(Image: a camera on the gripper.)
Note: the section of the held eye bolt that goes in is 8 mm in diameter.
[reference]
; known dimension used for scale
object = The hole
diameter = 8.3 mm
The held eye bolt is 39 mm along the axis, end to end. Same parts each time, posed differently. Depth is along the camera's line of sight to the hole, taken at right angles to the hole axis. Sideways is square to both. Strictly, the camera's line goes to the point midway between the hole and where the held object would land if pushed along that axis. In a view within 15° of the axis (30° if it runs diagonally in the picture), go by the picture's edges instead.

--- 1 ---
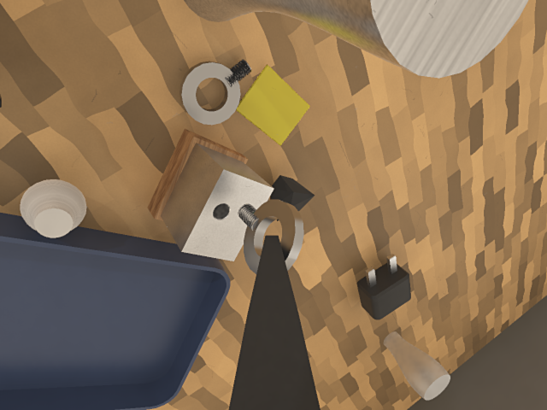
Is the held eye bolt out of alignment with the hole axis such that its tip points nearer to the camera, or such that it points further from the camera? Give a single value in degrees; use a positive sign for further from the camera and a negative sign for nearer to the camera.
3
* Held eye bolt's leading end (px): (245, 211)
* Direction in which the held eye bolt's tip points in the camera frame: [-0.49, -0.44, 0.76]

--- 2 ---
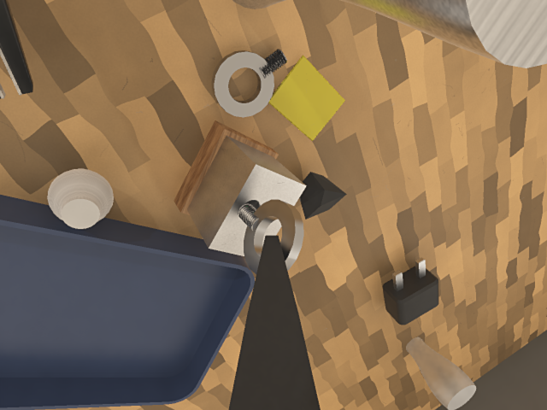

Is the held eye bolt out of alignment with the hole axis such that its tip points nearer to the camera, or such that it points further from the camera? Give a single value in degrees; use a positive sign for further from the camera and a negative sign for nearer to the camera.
2
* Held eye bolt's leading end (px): (245, 211)
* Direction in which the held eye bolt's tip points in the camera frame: [-0.49, -0.44, 0.76]
